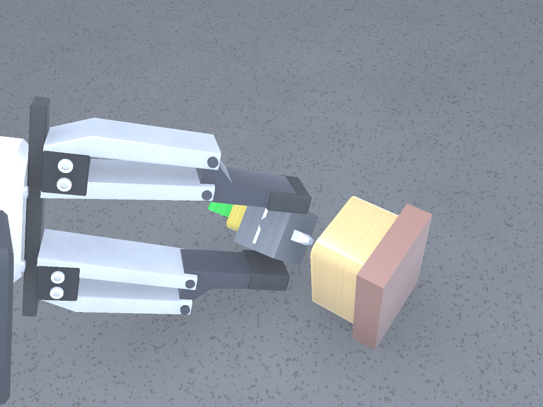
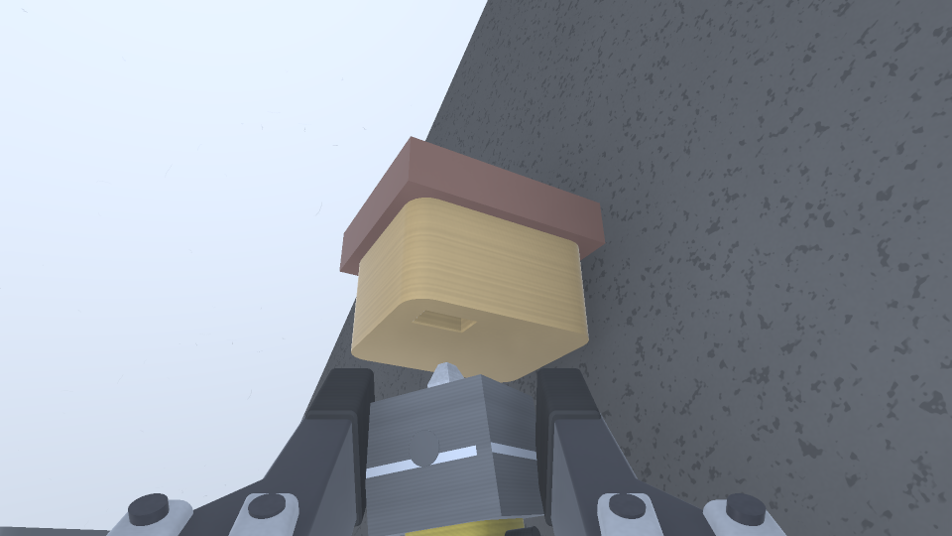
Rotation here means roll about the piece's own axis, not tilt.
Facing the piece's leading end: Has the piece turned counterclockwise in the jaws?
No
